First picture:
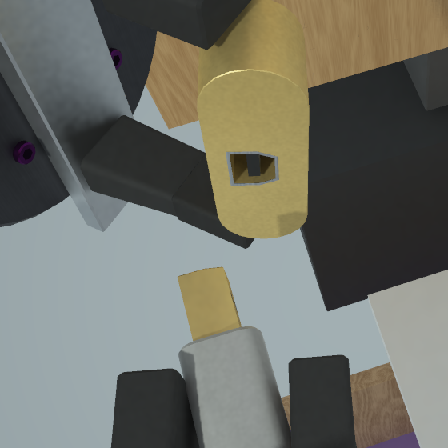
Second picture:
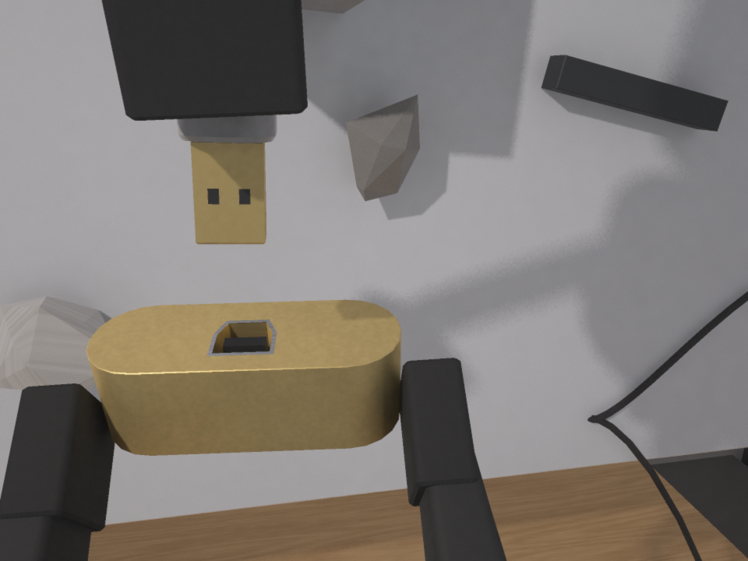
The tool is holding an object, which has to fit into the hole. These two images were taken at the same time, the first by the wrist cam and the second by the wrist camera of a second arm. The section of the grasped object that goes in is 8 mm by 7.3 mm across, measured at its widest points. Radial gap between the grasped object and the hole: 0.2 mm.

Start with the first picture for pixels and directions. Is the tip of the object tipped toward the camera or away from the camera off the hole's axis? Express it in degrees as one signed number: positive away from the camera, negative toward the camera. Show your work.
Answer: If it were straight, the object would be seen about 62° from end-on
It's seen about 63° from end-on
Its rear end leans 63 - 62 = 1° away from the camera, so its tip points toward the camera
Final answer: -1
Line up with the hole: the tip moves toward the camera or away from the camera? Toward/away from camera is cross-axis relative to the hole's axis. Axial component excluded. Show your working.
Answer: The first picture: tip at (204, 279), hole at (253, 168)
The second picture: tip at (233, 237), hole at (244, 337)
Let g be the gap along the axis, d the offset away from the first picture's camera, and s the offset to the right in the first picture
s ≈ -8.2 mm
In the first picture it looks 18.2 mm out along the axis: 0.79 g + 0.61 d + 0.03 s = 18.2
In the second picture it looks 0.4 mm across the axis (right is positive): 0.95 d + 0.3 s = 0.4
Solving: g = 21.0 mm, d = 3.0 mm
Final answer: toward
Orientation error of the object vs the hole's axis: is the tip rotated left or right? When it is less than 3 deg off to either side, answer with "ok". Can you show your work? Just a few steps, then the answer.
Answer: Tip at (204, 279)
20 mm back along its center line: (233, 391)
If it were straight, that would be at (201, 394)
The difference has a component of 32.4 px right
At about 6.67 px/mm, that's 32.4 / 6.67 = 4.9 mm
Its rear end leans asin(4.9 / 20) = 14° that way, so its tip points left
Final answer: left
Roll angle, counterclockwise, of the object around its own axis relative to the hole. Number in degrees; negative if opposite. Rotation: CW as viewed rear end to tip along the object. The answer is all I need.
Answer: 5
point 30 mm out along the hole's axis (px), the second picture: (217, 145)
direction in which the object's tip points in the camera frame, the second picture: [-0.03, 0.96, 0.29]
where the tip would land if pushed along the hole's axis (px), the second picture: (251, 372)
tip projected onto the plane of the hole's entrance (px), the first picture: (207, 177)
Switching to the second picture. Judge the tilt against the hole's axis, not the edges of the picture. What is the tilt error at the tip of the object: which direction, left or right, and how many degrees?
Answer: Left, 6°
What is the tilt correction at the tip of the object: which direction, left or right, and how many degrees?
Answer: Right, 6°
